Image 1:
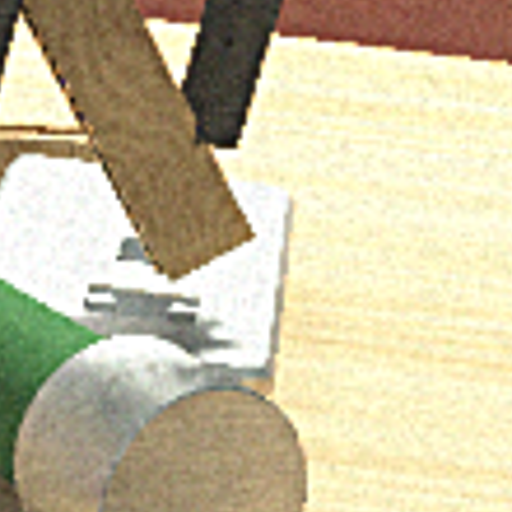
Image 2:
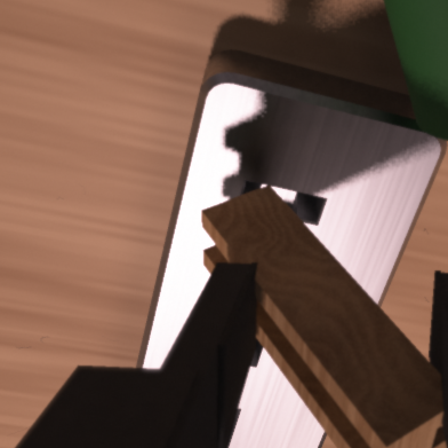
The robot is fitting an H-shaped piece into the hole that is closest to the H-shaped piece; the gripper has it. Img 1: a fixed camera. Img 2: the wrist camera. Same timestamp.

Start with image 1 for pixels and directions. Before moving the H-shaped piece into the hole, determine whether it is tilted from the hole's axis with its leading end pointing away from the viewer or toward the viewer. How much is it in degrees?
1° toward
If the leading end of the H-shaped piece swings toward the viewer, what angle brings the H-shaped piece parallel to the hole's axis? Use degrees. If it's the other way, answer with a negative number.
-1
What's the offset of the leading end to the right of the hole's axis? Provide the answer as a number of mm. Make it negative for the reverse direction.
10.1
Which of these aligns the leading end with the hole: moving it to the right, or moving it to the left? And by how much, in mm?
10.1 mm left
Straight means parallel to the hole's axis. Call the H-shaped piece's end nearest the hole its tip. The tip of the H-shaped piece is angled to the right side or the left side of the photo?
It is angled to the right side.
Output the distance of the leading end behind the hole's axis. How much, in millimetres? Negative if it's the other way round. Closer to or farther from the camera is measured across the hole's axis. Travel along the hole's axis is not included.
-5.2
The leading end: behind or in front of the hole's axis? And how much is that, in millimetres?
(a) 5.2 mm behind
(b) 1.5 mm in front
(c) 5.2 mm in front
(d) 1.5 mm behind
c
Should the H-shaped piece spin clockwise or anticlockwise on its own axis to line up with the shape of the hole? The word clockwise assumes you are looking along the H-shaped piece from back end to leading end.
clockwise
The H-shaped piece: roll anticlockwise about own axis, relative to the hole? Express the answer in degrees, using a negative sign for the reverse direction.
15
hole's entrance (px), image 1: (142, 303)
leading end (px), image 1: (205, 255)
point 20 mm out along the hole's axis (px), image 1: (155, 195)
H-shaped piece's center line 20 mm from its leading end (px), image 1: (154, 156)
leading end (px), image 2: (236, 225)
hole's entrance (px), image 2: (275, 223)
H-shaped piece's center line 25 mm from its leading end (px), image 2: (294, 296)
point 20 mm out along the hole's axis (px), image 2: (273, 274)
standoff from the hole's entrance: 11.4 mm
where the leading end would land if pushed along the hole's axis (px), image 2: (239, 197)
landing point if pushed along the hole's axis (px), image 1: (198, 317)
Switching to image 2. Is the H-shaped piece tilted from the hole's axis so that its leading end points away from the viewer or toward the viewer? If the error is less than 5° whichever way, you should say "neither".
toward
